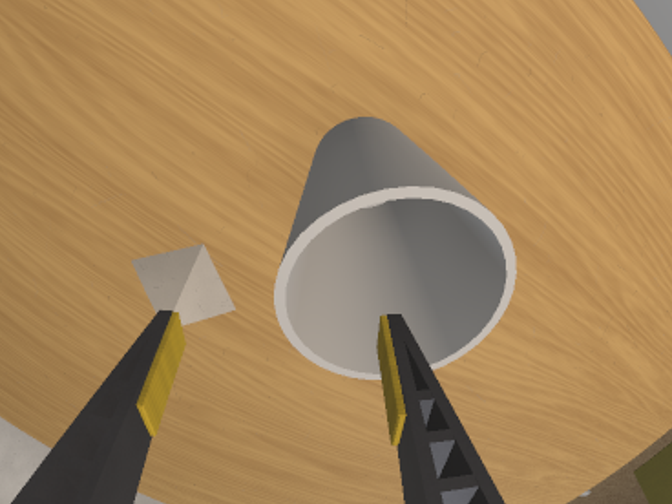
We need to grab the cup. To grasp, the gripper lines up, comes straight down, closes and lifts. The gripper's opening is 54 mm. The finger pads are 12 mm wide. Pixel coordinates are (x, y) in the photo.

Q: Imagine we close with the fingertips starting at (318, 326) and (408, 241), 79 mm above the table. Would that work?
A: Yes.
